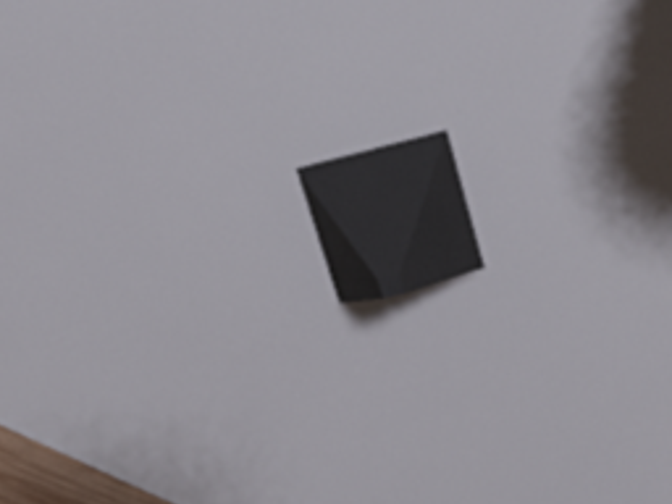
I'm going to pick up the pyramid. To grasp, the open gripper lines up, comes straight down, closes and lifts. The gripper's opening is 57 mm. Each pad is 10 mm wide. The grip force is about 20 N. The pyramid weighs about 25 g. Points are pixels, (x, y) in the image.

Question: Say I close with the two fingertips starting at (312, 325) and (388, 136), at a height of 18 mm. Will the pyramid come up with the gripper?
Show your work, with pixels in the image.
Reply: Way in: clear.
The fingers overlap it by 17 mm from their tips.
They meet a corner or a slope.
That's too steep for friction to hold.
Answer: No
